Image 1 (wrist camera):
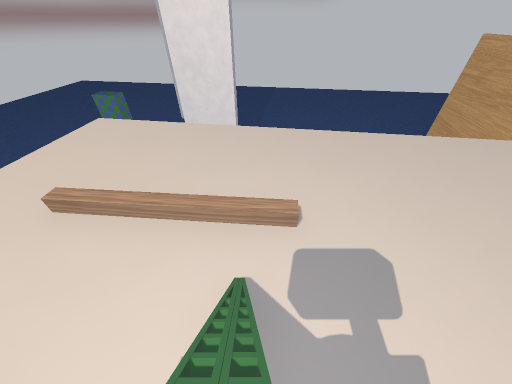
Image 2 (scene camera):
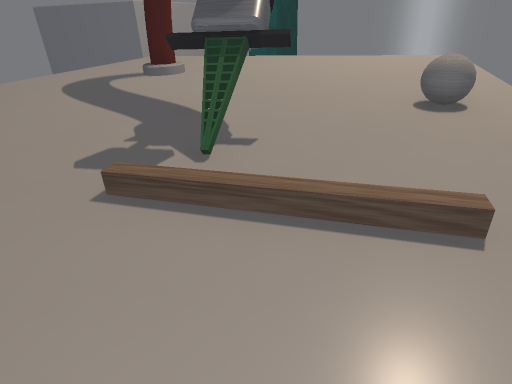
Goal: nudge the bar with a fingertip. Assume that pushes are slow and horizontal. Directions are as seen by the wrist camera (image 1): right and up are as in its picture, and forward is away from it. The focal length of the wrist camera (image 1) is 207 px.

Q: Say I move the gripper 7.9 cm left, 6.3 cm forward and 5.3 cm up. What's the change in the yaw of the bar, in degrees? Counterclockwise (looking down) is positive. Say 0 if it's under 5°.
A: 0

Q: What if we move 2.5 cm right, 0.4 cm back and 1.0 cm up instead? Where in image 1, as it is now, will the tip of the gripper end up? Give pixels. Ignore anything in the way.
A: (279, 270)

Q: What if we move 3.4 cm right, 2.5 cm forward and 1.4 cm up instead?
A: (286, 251)
